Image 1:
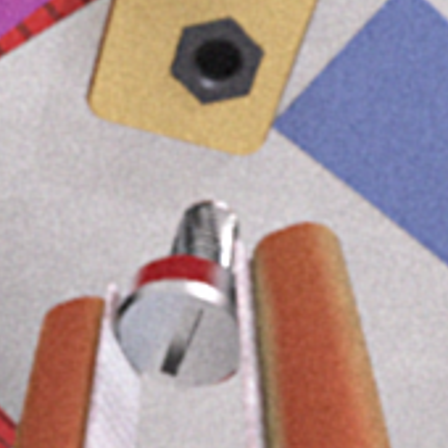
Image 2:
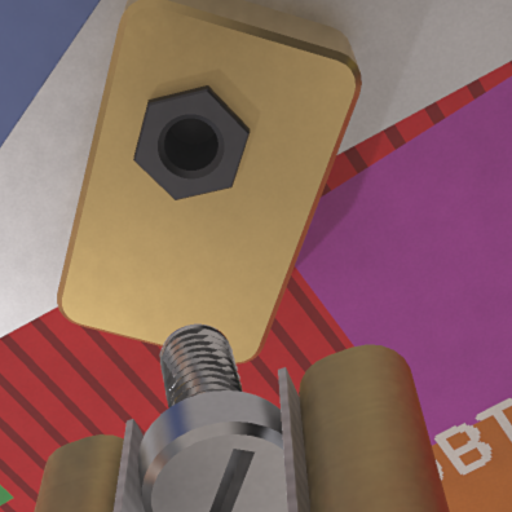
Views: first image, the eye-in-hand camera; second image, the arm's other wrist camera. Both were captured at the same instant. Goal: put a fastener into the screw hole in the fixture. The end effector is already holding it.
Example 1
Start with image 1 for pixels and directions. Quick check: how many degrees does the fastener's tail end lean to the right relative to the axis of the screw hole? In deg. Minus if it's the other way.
-8.4
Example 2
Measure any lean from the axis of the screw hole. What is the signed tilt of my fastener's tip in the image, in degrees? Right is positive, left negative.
8.4°
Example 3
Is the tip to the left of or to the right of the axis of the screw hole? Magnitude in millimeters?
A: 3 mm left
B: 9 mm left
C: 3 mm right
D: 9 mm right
A
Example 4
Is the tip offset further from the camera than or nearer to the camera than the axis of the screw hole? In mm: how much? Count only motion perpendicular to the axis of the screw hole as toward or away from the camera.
1 mm nearer
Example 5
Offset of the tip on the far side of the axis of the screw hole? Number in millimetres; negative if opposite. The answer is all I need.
-1
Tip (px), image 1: (209, 224)
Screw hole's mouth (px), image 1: (216, 63)
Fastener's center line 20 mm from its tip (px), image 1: (191, 297)
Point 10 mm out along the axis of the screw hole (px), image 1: (218, 78)
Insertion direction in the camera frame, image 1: [0.04, -0.57, 0.82]
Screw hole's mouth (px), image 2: (190, 147)
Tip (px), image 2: (195, 353)
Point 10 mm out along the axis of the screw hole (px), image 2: (189, 166)
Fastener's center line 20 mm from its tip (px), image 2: (214, 441)
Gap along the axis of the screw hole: 76 mm
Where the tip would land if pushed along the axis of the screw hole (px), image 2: (206, 150)
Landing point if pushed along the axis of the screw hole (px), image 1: (204, 61)
